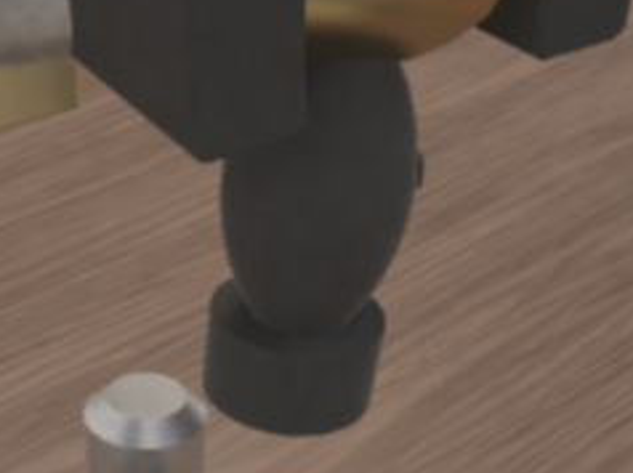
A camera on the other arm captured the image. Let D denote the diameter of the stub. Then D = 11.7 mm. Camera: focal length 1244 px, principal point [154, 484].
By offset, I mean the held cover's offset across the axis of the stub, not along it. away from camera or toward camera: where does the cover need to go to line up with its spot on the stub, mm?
toward camera, 1.3 mm
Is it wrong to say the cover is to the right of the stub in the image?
No
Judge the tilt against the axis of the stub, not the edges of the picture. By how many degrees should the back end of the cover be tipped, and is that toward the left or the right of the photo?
3°, toward the left.
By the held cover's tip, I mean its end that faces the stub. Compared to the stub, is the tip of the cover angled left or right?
Left.
